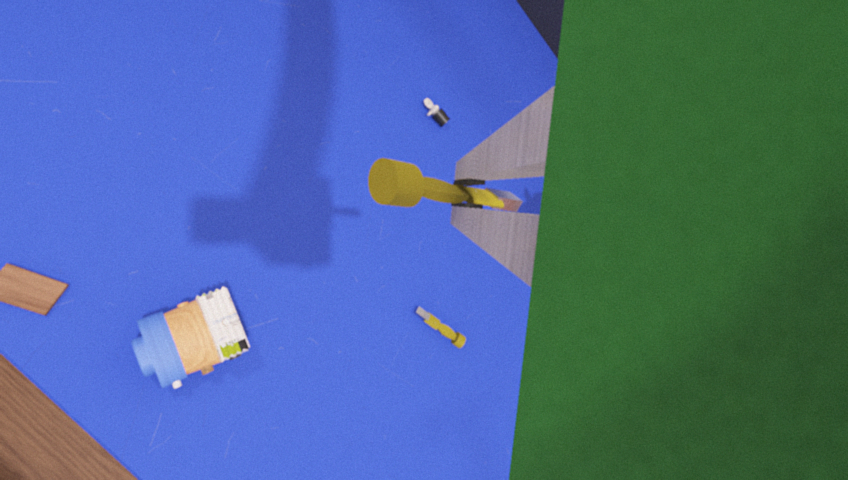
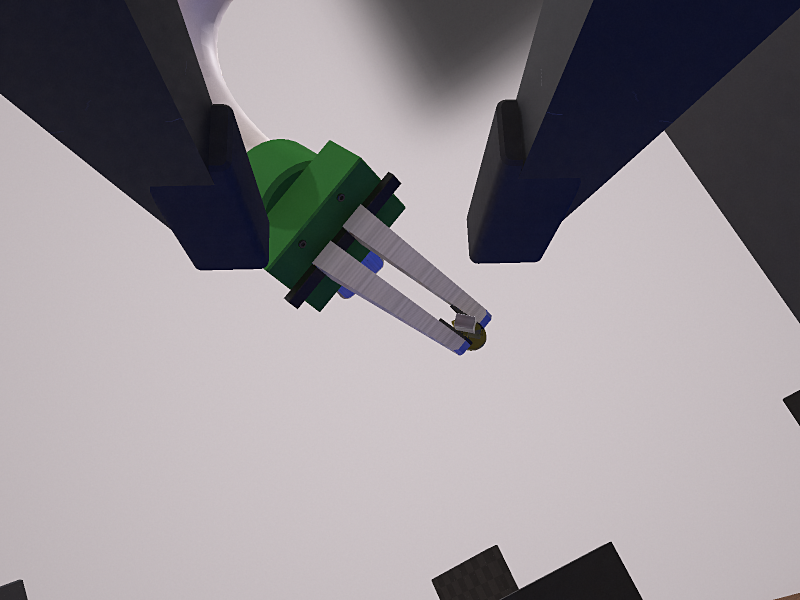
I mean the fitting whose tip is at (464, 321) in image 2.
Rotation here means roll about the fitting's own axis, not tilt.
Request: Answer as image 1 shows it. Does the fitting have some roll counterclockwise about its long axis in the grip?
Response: No
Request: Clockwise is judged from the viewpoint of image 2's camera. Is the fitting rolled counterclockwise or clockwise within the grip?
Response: Counterclockwise
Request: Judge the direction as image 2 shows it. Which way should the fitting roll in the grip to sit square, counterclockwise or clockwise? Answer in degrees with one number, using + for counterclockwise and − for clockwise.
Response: -27
